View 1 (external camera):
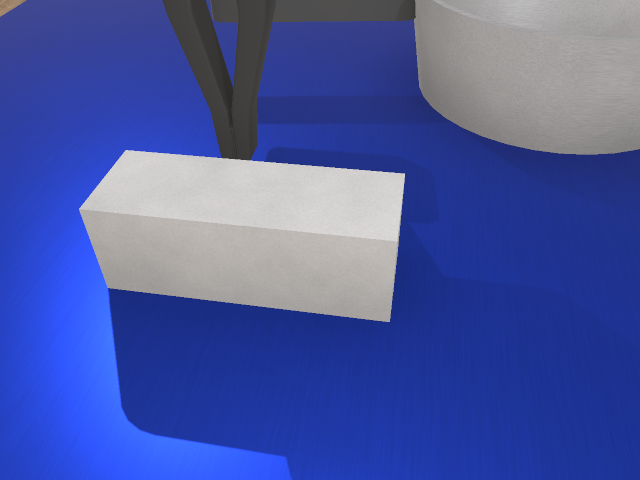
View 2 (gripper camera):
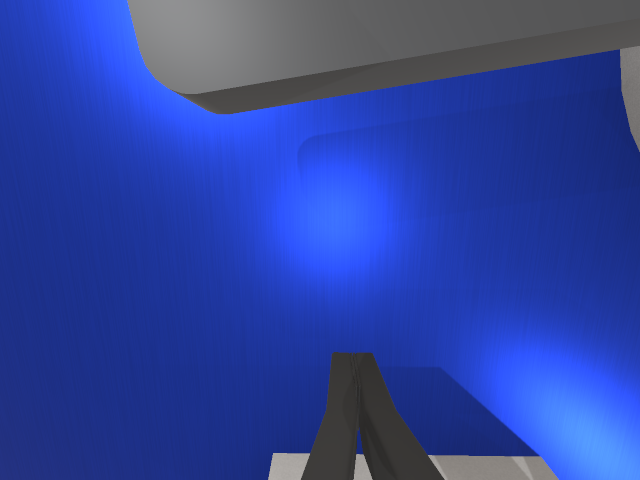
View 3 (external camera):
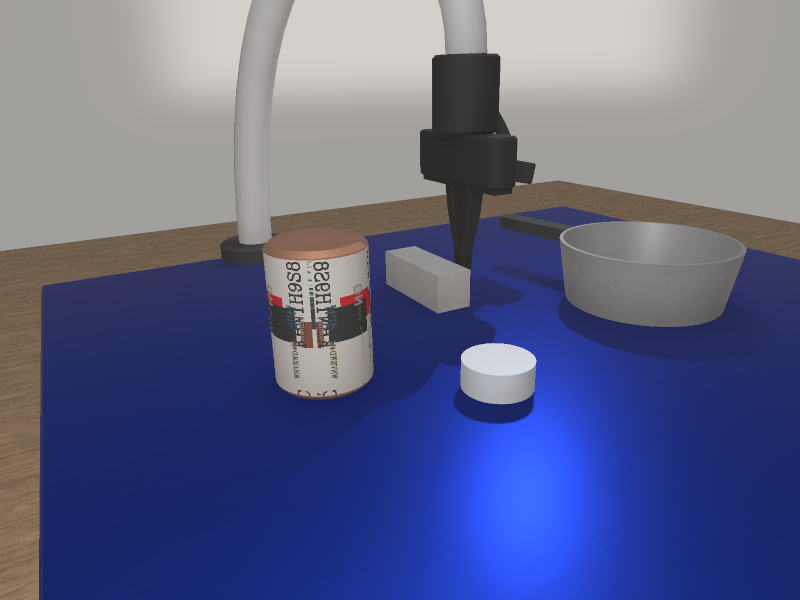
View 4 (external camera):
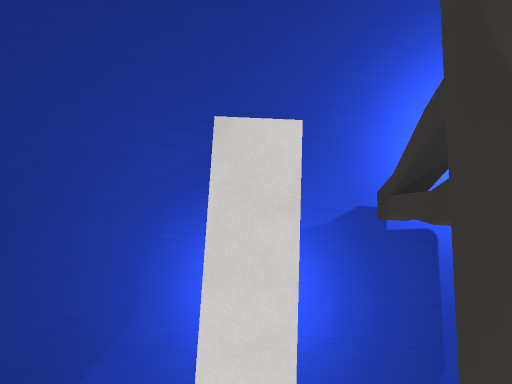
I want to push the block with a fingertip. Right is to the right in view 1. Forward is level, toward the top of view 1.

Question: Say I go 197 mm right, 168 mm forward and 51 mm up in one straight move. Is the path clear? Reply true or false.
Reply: false
